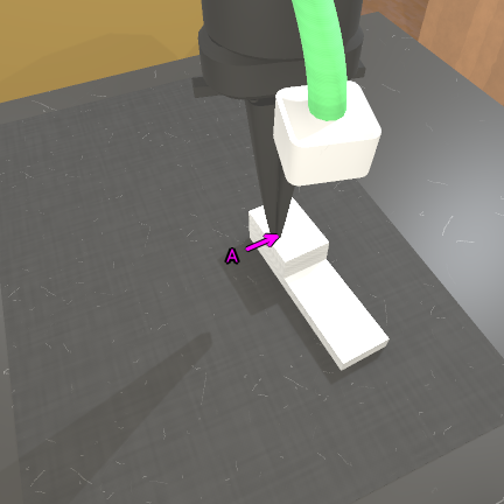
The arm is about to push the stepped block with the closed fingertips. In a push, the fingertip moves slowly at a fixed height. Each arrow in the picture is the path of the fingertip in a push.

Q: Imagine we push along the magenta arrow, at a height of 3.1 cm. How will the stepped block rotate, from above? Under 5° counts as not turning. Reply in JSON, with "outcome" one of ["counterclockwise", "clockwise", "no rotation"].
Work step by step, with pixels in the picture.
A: The push goes from (247, 249) to (276, 236).
In the picture, it goes mostly right.
The center of mass is at (301, 261). Projected to the push's height, it's at (302, 249).
The push's line passes above the center of mass.
Pushing right, above the center of mass, turns it clockwise.
Answer: {"outcome": "clockwise"}
